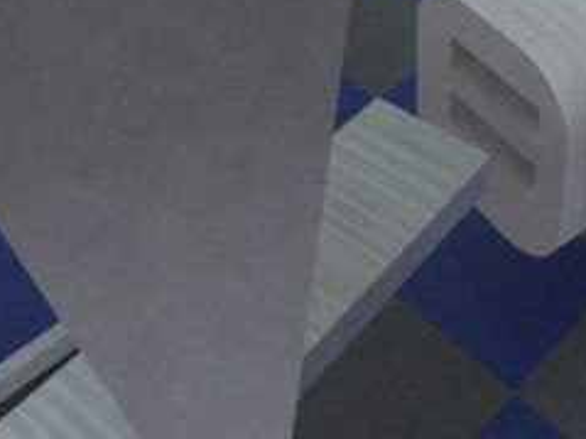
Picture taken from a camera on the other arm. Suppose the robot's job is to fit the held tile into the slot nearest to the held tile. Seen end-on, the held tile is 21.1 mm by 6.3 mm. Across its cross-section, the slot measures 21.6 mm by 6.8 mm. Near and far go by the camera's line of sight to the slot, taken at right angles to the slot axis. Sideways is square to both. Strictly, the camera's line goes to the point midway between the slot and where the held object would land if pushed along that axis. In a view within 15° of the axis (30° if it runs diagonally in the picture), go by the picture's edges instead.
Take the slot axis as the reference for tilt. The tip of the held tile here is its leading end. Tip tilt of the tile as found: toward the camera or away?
As found, the tip is tilted 13° away from the camera.
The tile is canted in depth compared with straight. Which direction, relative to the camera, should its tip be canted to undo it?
Toward the camera
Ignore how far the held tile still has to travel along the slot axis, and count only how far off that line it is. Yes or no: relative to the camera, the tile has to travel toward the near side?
Yes
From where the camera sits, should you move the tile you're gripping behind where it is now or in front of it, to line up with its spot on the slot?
In front
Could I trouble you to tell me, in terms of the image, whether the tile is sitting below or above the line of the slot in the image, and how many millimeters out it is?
Below, 2.6 mm
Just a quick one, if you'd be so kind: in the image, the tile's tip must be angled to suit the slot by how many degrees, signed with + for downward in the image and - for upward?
+12°
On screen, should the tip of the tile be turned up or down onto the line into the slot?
down
